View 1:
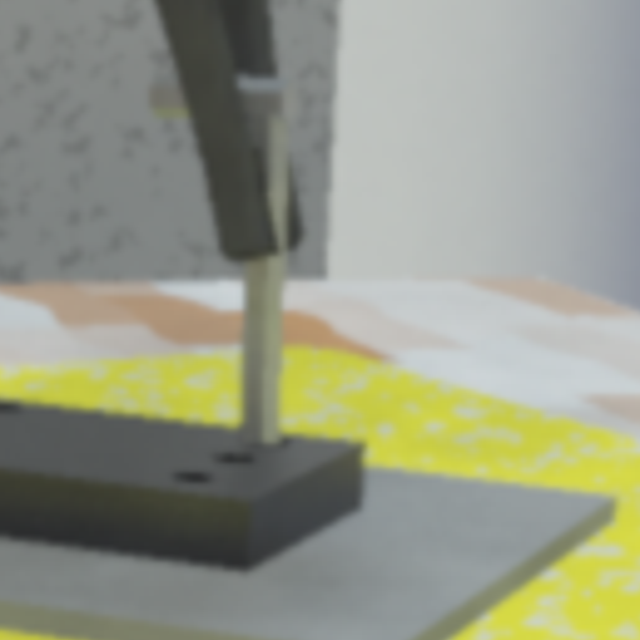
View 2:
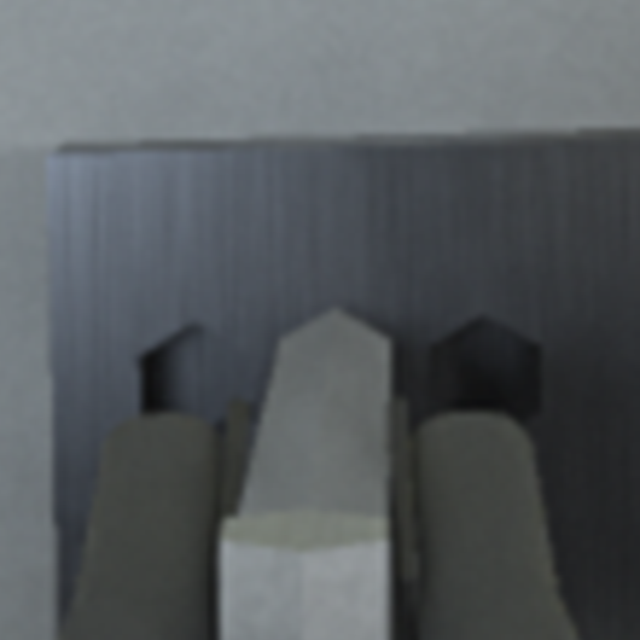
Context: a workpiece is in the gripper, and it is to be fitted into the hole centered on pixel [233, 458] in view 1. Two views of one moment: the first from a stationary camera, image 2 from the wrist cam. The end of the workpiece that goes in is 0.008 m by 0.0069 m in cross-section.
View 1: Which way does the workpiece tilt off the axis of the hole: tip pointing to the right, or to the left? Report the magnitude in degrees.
Right, 1°
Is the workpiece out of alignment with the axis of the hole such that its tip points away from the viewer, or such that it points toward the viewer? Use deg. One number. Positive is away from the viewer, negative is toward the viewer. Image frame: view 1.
-2
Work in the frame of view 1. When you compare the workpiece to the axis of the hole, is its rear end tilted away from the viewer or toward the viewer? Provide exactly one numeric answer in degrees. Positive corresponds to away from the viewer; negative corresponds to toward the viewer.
2
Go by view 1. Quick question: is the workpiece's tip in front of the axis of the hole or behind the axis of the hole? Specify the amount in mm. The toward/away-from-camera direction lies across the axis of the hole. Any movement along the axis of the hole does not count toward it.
Behind, 8.7 mm
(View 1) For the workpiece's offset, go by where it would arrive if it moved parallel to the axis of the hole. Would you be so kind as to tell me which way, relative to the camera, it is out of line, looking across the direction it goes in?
Away from the camera
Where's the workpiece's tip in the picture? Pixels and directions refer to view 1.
[259, 442]
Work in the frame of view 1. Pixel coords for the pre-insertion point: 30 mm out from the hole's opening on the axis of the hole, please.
[240, 294]
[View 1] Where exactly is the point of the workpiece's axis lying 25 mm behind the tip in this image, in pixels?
[262, 307]
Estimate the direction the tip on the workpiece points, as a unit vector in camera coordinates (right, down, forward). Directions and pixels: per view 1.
[-0.03, 0.99, 0.16]
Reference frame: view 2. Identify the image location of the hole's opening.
[484, 379]
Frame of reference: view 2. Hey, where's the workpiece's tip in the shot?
[335, 369]
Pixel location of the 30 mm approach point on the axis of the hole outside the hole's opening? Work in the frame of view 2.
[517, 459]
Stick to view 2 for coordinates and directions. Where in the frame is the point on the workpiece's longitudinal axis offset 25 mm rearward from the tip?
[326, 446]
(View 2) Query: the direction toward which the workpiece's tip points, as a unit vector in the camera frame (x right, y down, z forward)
[0.01, 0.02, 1.00]
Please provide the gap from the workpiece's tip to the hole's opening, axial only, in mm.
1.4 mm
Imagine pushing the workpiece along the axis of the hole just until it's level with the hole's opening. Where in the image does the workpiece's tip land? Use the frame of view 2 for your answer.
[334, 366]
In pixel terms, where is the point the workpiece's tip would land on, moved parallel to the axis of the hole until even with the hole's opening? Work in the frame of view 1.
[258, 450]
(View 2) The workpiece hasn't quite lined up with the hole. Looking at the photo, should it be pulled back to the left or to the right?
It should be pulled back to the right.
